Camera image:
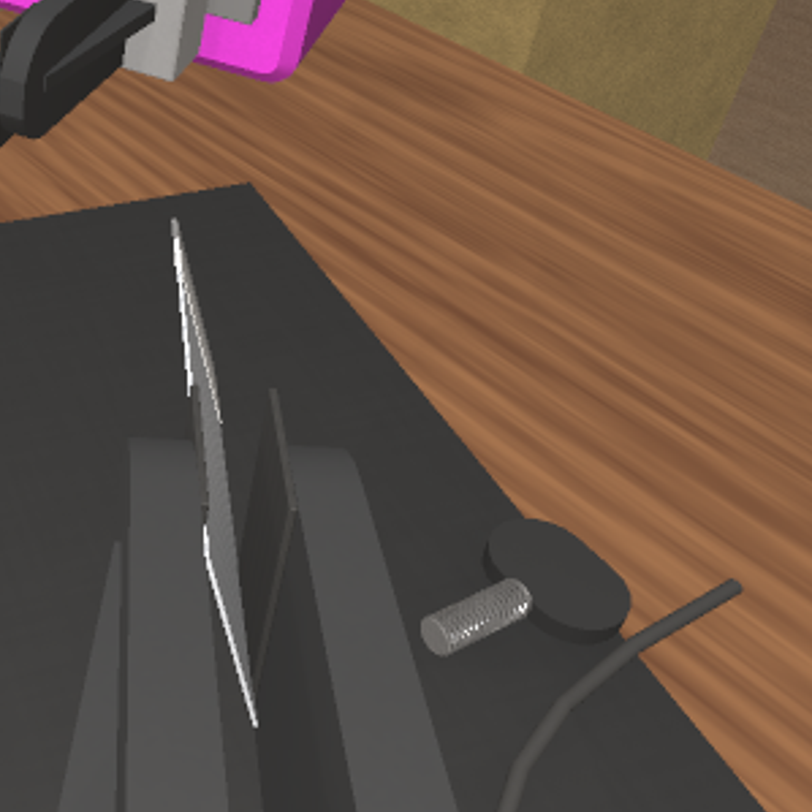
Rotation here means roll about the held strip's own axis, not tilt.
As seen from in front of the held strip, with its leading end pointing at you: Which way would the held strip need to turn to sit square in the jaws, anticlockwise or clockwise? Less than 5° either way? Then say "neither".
anticlockwise
